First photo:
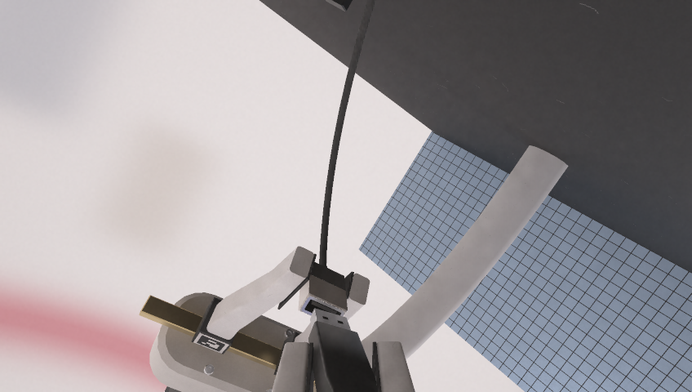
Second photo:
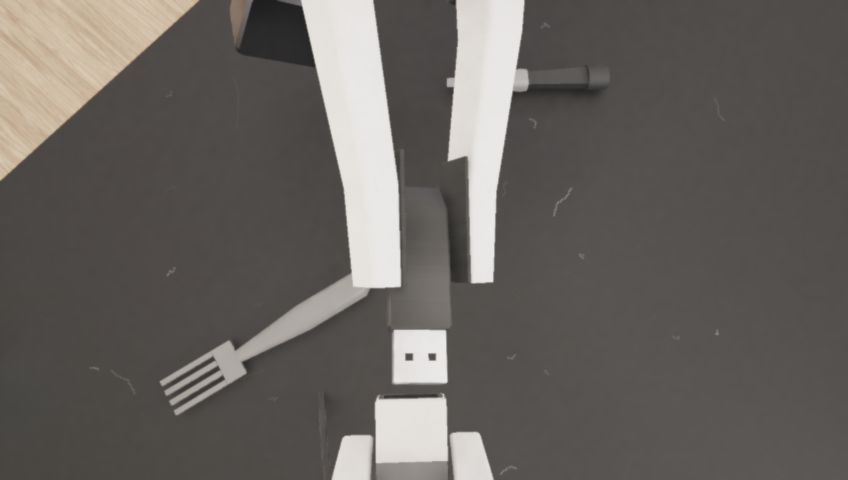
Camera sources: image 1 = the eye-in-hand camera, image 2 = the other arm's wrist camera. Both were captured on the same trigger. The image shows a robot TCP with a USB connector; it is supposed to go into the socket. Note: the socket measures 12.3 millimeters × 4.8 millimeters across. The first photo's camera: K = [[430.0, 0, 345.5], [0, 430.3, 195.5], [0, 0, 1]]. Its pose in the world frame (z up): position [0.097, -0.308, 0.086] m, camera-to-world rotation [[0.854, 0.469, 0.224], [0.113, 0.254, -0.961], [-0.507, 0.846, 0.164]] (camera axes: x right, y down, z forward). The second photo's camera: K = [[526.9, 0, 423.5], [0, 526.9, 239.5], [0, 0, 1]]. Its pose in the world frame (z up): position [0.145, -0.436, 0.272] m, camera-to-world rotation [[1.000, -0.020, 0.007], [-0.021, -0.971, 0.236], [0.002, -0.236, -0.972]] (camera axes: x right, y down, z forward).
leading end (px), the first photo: [328, 318]
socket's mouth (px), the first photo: [323, 311]
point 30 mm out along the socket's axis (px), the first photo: [323, 374]
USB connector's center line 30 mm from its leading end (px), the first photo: [341, 367]
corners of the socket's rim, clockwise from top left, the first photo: [310, 298], [341, 312], [335, 323], [304, 309]
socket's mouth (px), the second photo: [410, 396]
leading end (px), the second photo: [419, 383]
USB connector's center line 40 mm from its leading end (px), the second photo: [417, 218]
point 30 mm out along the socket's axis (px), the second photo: [408, 263]
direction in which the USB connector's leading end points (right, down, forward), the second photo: [0.02, 0.95, -0.33]
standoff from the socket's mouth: 3 mm
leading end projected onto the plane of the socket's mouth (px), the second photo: [420, 396]
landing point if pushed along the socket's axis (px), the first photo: [328, 313]

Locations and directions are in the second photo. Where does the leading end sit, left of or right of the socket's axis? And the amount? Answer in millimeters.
right, 2 mm

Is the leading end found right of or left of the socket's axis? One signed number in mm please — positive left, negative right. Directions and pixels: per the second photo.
-2

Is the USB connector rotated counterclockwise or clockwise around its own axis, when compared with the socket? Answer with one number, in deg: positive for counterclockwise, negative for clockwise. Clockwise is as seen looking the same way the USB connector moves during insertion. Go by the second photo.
+8

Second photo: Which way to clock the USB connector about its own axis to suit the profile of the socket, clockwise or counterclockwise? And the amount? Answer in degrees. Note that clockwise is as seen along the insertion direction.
clockwise, 8°

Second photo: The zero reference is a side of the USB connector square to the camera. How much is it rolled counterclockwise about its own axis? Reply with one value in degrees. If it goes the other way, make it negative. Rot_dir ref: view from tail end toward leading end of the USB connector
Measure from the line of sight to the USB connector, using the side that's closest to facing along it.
+9

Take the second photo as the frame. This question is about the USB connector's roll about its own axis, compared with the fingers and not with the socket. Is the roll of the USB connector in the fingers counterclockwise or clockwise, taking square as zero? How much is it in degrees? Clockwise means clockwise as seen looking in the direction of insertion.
clockwise, 21°

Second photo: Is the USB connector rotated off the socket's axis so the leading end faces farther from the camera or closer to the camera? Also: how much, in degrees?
closer, 12°

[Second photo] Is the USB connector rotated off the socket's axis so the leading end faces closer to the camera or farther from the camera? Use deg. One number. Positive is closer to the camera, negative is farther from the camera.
+12

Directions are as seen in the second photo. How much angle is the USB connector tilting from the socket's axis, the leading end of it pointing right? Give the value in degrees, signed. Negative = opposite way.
0
